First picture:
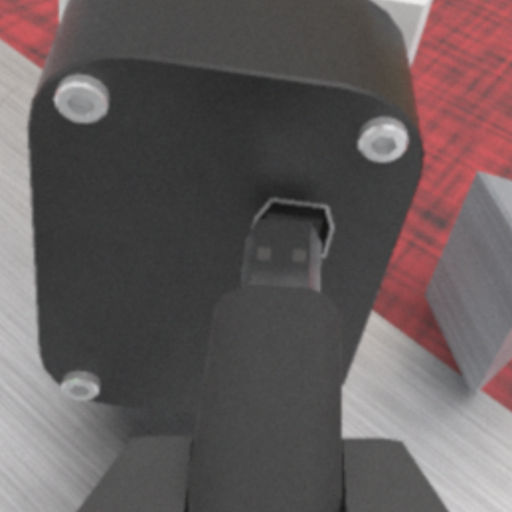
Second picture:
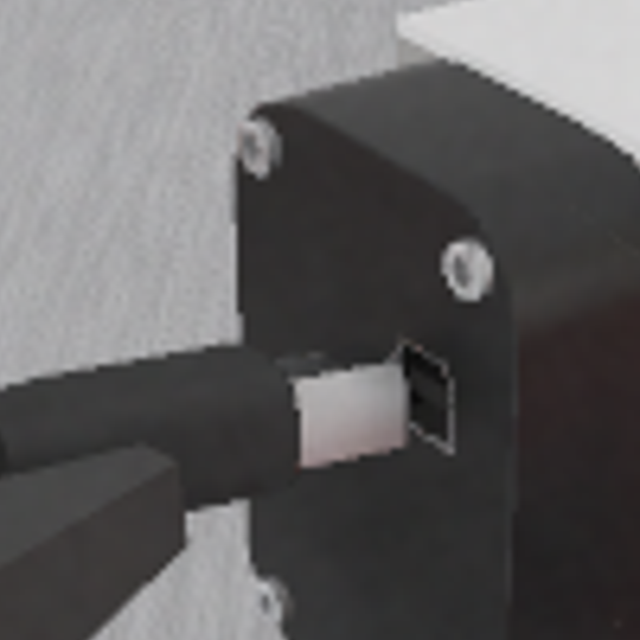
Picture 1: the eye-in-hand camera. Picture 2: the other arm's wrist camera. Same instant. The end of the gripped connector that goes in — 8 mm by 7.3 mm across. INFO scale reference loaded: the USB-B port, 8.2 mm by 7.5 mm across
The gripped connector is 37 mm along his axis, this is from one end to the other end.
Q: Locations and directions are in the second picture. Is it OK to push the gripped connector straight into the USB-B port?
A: No. Tilt the gripped connector's tail end 7° down in the image, pivoting on its tip. Roll it 8° clockwise, as seen from its tail end. Shift the gripped connector 0.13 cm down in the image and 0.05 cm closer to the camera. Then guide it straight in.
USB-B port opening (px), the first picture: [293, 228]
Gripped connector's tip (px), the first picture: [283, 245]
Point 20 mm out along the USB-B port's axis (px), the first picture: [293, 380]
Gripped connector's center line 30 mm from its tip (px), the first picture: [265, 491]
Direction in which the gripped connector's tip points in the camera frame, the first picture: [0.02, -0.60, 0.80]
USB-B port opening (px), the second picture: [423, 392]
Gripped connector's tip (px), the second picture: [383, 391]
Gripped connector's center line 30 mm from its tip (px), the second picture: [65, 455]
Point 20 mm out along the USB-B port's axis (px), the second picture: [229, 461]
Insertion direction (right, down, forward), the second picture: [0.72, -0.34, 0.60]
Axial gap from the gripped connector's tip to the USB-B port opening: 0.34 cm
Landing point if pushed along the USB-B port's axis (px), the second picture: [415, 380]
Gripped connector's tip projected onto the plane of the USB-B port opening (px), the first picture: [283, 222]

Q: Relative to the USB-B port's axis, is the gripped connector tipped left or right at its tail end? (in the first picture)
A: Left

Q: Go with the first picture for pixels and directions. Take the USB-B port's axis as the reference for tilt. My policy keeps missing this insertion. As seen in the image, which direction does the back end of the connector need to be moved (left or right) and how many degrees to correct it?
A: Right, 2 degrees

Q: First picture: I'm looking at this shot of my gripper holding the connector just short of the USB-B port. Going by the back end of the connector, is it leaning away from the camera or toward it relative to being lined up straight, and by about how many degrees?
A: Toward the camera, 6°

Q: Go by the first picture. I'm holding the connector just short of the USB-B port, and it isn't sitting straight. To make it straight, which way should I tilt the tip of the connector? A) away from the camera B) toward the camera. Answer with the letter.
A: B
